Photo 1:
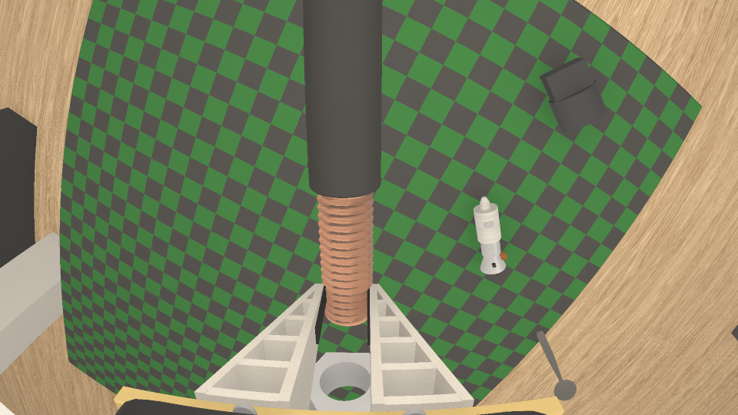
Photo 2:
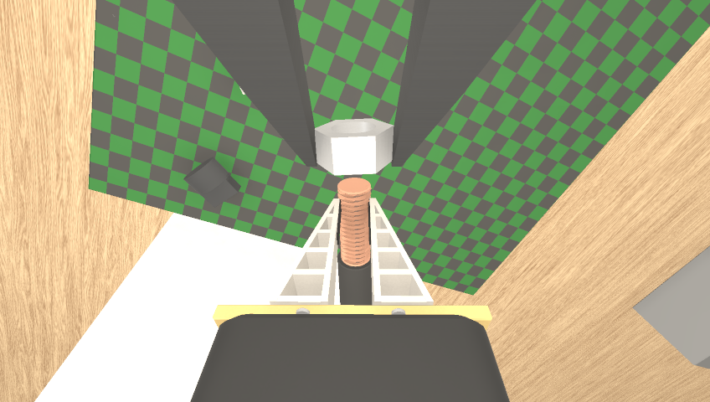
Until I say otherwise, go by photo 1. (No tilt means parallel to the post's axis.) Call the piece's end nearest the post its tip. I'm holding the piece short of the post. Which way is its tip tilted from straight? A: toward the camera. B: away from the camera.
A
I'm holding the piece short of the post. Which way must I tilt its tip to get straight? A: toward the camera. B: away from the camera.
B
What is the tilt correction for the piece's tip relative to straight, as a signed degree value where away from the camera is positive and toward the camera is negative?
+3.0°
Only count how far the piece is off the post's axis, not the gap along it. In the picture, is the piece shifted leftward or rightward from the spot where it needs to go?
It's shifted leftward.
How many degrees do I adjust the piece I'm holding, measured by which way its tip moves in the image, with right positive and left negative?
1.7°
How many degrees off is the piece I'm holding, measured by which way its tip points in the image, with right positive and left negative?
-1.7°
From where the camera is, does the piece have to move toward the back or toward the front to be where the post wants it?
back
